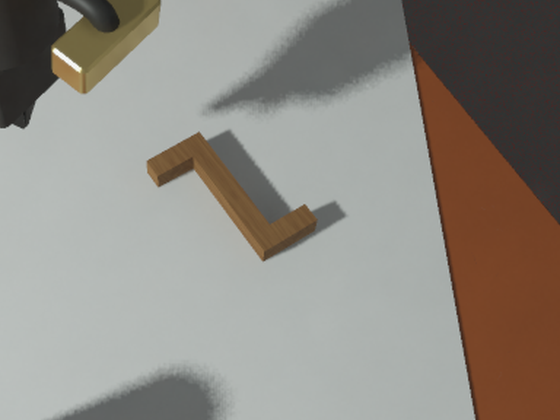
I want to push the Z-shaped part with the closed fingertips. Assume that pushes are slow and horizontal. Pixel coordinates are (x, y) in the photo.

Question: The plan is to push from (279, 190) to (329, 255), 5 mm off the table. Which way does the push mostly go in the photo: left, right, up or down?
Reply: down

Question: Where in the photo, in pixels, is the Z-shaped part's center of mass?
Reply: (230, 195)

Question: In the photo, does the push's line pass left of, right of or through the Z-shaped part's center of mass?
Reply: Right of it

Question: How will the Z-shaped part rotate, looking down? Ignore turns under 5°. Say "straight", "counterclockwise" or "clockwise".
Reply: clockwise
